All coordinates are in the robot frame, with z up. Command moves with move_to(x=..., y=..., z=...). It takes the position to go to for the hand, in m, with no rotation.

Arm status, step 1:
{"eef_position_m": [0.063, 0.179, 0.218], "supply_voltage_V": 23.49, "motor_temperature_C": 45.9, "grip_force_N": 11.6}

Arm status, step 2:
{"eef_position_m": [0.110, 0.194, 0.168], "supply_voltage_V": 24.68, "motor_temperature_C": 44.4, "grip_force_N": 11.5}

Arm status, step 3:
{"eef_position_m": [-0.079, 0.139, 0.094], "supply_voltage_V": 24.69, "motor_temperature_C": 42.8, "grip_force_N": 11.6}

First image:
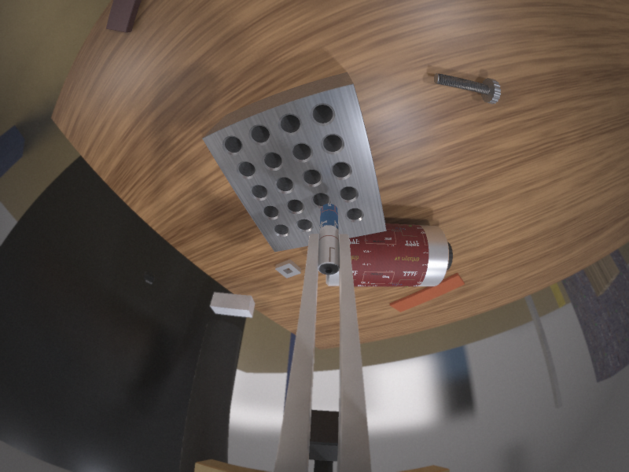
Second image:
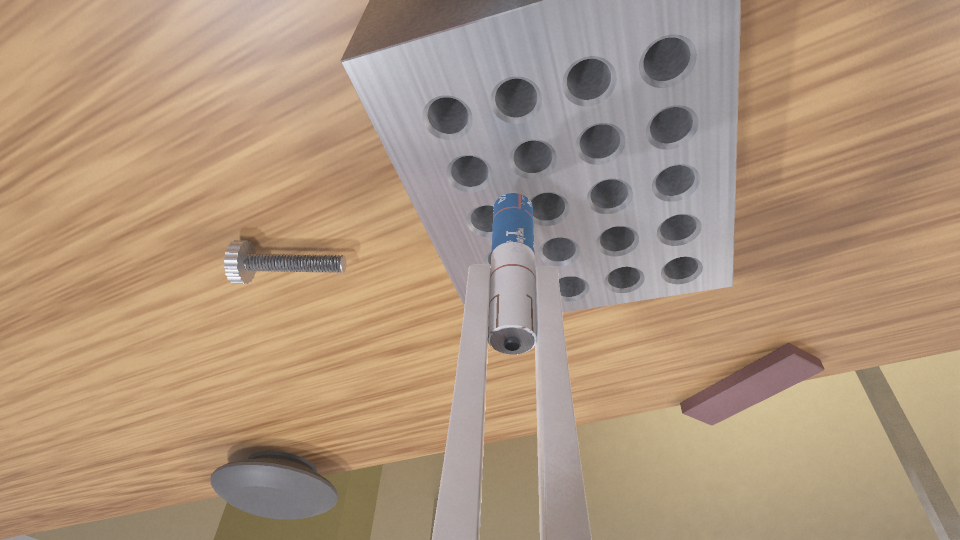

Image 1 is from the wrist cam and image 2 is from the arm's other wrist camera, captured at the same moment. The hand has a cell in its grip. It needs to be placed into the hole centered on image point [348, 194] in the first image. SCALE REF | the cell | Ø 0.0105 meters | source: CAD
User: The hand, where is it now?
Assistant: [-0.079, 0.139, 0.094]
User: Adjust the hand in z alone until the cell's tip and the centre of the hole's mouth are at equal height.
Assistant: move_to(x=-0.079, y=0.139, z=0.079)
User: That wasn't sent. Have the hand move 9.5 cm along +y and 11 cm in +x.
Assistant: move_to(x=0.031, y=0.234, z=0.094)
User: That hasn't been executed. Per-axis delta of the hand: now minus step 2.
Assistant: [-0.189, -0.055, -0.074]
